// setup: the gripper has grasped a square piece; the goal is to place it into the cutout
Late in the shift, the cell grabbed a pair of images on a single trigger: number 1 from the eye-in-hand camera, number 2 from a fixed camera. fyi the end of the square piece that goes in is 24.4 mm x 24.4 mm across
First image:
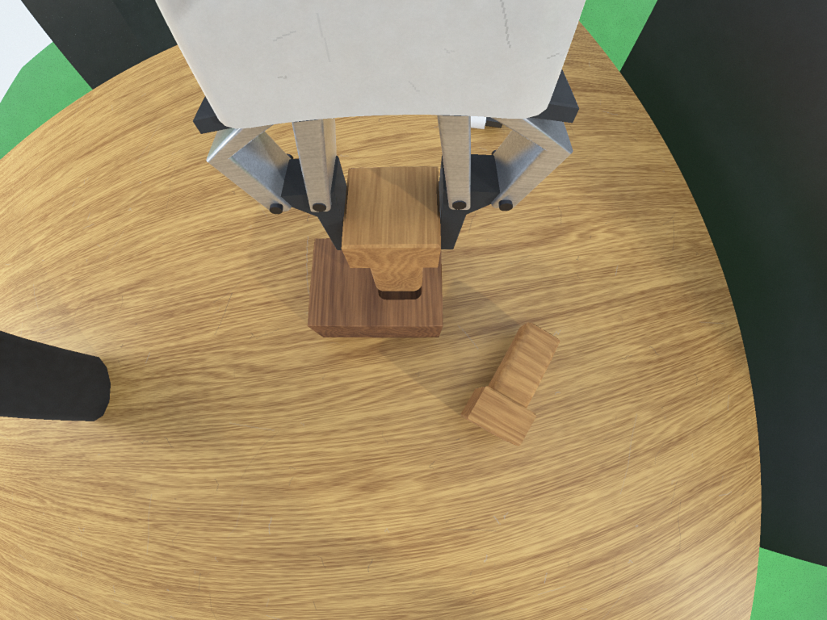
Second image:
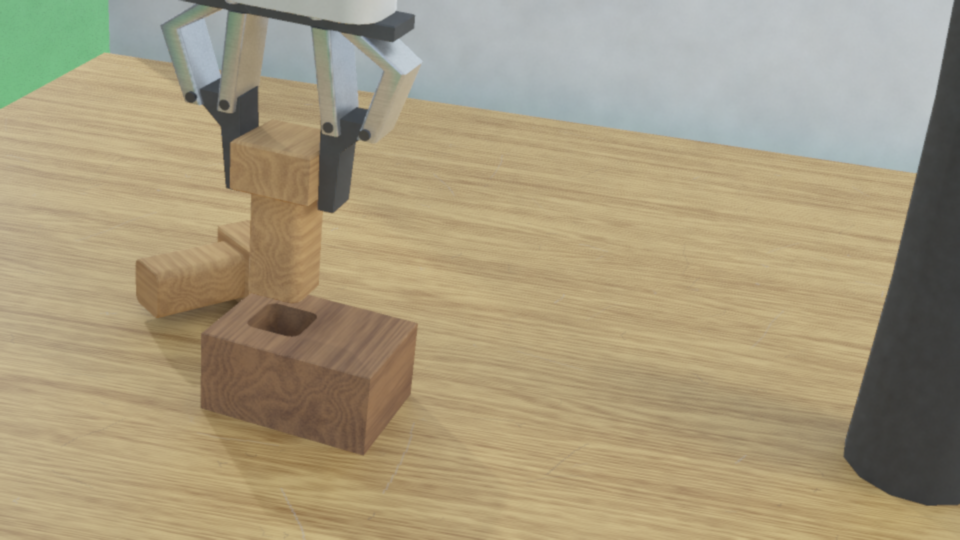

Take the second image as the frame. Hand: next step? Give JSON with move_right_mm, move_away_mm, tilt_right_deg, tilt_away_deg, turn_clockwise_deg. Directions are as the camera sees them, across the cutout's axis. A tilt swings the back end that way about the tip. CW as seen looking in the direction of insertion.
{"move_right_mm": 0.0, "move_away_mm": 0.0, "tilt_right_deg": 0, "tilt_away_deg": 0, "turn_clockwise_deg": 0}
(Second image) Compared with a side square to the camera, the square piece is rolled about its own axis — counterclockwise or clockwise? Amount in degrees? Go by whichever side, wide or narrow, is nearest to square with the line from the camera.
clockwise, 26°
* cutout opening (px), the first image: [399, 278]
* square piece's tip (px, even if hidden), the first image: [398, 269]
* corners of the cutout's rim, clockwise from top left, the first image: [379, 258], [421, 258], [421, 299], [377, 299]
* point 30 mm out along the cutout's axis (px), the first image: [397, 258]
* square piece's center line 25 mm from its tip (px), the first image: [396, 250]
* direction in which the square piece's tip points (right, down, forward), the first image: [0.00, 0.24, 0.97]
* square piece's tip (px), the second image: [283, 287]
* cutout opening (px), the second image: [282, 319]
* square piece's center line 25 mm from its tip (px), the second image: [286, 234]
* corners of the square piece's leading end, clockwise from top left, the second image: [246, 292], [272, 271], [320, 283], [296, 305]
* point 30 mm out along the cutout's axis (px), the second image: [285, 256]
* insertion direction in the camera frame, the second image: [-0.11, 0.90, 0.42]
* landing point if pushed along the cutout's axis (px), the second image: [282, 319]
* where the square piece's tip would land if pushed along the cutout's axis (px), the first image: [400, 278]
